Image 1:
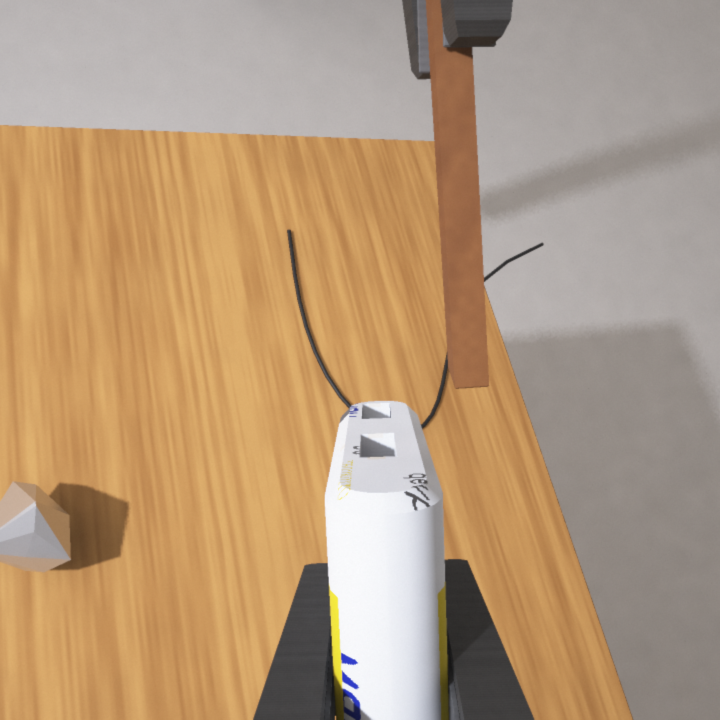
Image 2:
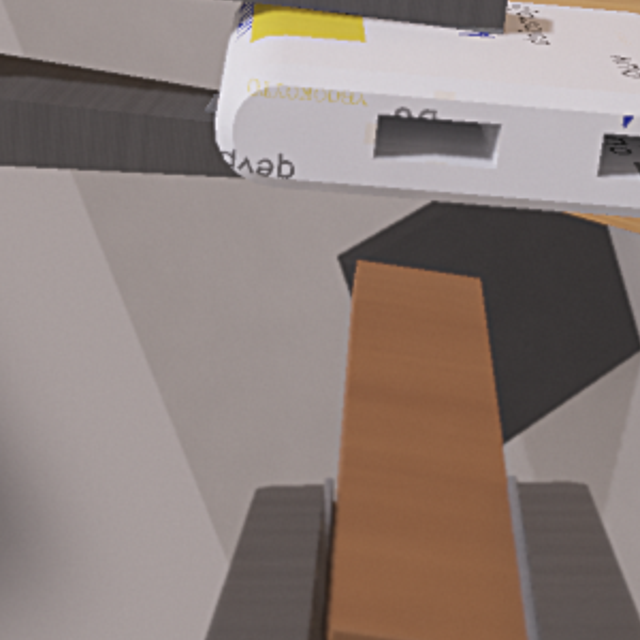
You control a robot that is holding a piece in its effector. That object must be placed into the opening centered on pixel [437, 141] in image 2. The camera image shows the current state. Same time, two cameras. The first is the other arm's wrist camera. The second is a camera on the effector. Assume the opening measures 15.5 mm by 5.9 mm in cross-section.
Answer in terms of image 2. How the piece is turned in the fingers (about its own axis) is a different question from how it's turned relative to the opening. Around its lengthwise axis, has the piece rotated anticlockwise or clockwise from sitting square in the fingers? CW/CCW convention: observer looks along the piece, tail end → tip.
clockwise

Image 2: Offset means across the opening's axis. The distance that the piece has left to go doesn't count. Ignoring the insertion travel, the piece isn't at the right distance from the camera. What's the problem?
It's too far from the camera.

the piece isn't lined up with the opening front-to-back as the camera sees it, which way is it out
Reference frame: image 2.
back, away from the camera

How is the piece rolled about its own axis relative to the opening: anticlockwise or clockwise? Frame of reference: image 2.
clockwise

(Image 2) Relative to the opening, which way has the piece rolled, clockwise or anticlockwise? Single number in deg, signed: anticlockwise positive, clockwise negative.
-2.7

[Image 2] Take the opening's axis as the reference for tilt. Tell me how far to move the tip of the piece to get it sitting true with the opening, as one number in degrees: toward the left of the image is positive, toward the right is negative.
3.0°

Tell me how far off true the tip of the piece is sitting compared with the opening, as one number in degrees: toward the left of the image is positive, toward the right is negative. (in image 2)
-3.0°

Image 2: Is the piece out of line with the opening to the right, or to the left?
left

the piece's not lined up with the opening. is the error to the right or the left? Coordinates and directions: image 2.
to the left

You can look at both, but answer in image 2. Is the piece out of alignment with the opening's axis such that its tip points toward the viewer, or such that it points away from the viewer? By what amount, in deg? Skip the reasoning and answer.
away, 3.4 degrees

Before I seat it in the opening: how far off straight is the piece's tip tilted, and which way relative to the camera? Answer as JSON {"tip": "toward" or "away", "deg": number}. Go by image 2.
{"tip": "away", "deg": 3.4}
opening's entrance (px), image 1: (377, 444)
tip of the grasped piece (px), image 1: (467, 377)
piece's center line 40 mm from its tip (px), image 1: (452, 119)
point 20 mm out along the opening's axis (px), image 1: (373, 325)
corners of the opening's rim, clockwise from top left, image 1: (360, 434), (393, 433), (397, 456), (359, 457)
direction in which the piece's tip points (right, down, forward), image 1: [0.08, 0.98, 0.19]
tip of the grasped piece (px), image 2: (415, 288)
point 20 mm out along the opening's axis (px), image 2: (452, 203)
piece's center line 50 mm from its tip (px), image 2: (421, 515)
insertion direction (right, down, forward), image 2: [-0.02, -0.29, 0.96]
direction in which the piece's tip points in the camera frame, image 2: [0.04, -0.25, 0.97]
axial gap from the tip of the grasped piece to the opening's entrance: 11.1 mm
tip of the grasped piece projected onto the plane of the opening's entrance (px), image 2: (409, 250)
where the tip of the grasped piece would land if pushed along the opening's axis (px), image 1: (468, 443)

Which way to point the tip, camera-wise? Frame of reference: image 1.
Toward the camera.
